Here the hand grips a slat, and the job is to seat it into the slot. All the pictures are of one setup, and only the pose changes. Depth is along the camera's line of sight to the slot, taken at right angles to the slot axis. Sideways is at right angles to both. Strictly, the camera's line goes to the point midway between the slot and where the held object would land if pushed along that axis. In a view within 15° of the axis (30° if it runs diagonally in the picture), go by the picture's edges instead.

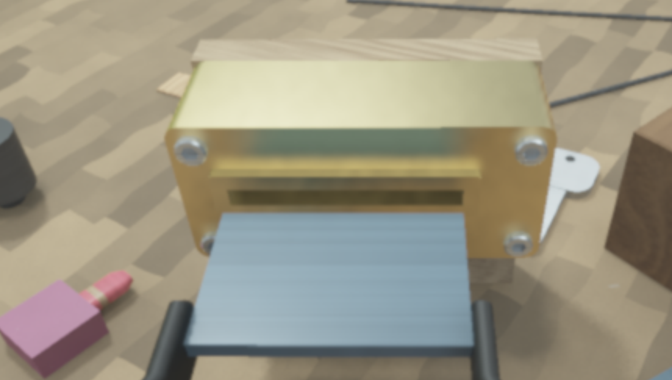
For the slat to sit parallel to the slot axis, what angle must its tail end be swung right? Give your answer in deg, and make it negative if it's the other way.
0.0
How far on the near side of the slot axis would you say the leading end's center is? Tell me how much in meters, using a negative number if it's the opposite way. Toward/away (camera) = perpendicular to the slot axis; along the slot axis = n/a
0.000
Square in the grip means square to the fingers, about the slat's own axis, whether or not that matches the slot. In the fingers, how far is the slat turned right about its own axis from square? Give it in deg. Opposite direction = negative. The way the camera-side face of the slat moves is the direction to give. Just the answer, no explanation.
0.0
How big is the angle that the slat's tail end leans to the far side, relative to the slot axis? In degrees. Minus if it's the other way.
0.0
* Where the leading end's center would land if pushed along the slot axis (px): [345, 197]
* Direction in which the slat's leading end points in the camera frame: [0.01, -0.68, 0.73]

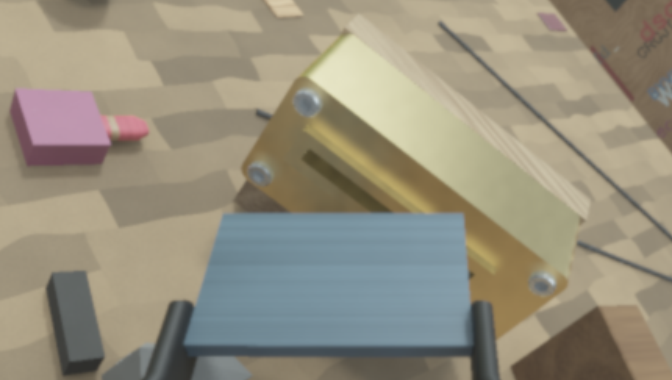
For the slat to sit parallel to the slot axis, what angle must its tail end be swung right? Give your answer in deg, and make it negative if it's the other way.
-17.9
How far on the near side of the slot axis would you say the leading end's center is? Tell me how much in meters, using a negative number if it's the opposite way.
0.012
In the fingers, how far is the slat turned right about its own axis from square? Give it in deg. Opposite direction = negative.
0.0
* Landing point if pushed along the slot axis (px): [378, 166]
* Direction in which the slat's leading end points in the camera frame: [0.01, -0.68, 0.73]

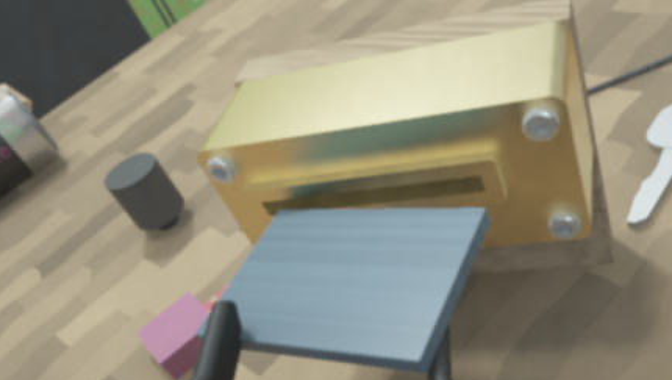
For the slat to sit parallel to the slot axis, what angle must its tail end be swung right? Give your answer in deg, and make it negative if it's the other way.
9.8
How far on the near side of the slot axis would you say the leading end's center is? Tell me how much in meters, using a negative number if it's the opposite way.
0.003
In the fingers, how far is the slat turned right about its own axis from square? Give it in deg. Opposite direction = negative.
-22.6
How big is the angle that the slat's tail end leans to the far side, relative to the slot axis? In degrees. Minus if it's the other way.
6.4
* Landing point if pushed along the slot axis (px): [383, 191]
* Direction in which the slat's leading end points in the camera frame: [0.37, -0.72, 0.59]

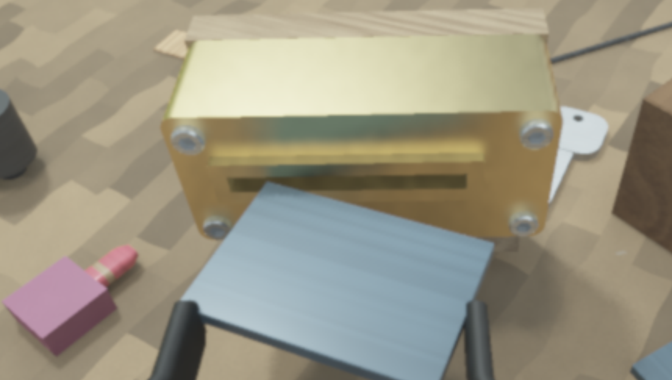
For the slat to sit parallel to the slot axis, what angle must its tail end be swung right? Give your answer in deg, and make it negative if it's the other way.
20.7
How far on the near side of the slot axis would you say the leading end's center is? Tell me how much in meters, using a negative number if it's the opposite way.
0.000
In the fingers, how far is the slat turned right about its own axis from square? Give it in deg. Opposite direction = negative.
-0.6
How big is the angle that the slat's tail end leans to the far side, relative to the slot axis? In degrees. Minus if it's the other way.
2.1
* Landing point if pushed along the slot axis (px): [378, 185]
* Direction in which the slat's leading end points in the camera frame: [0.36, -0.70, 0.61]

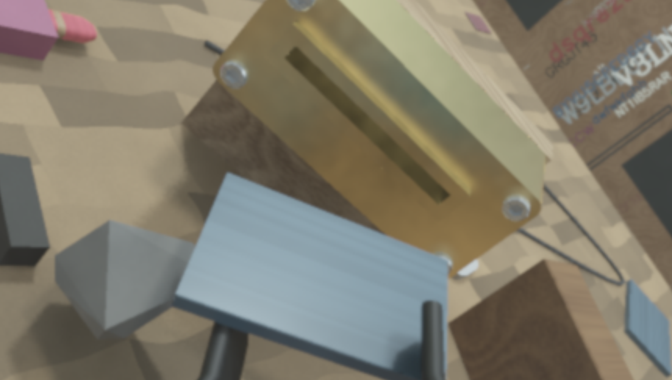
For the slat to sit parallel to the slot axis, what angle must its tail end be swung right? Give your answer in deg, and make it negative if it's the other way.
-11.3
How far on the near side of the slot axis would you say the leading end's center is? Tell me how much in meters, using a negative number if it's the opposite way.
-0.008
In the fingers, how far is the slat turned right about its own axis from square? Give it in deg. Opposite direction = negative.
26.1
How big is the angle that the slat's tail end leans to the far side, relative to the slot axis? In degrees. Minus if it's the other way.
2.4
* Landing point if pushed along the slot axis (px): [373, 161]
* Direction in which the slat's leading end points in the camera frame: [0.06, -0.65, 0.76]
